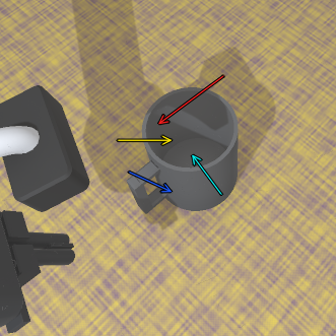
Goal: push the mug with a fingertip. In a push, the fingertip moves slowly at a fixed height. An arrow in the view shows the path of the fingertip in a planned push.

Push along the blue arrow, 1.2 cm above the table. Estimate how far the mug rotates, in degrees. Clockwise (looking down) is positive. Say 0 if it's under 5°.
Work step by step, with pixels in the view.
The push goes from [129, 172] to [170, 191].
In the view, it goes mostly right.
The center of mass is at [189, 159]. Projected to the push's height, it's at [192, 171].
The push's line passes below the center of mass.
Pushing right, below the center of mass, turns it counterclockwise.
Answer: -21
